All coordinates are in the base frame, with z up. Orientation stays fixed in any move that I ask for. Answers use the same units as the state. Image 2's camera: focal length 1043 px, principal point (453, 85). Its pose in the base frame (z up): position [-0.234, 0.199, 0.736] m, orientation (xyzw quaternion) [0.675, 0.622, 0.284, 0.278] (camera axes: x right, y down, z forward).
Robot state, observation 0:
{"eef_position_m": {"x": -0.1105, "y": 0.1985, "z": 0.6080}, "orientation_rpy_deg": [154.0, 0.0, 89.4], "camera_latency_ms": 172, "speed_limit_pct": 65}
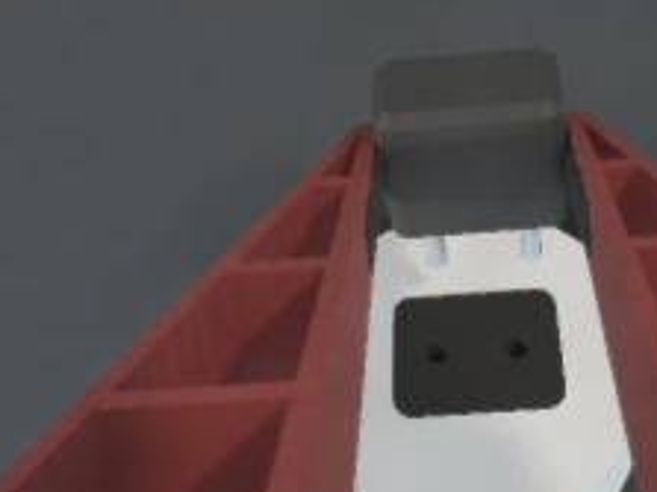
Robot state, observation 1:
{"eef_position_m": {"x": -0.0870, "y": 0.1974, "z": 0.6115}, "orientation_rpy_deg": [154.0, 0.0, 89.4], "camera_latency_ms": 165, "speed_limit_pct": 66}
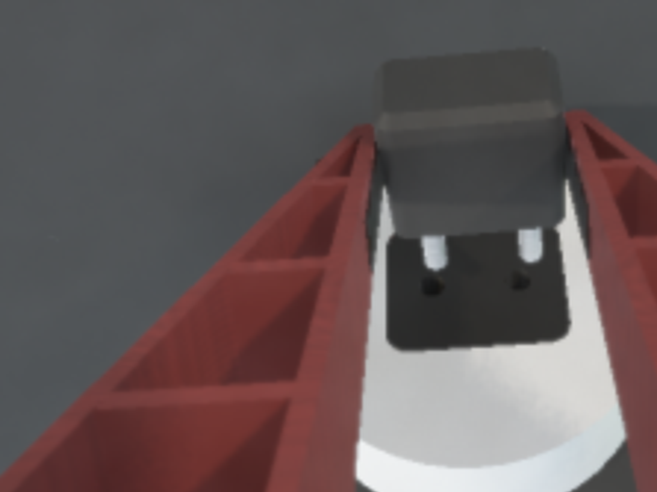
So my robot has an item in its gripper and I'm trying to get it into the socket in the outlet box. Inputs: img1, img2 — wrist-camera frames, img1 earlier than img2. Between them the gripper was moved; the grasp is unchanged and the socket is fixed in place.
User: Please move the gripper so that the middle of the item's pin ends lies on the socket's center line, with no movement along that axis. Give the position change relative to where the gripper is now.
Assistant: {"x": 0.0000, "y": -0.0023, "z": -0.0075}
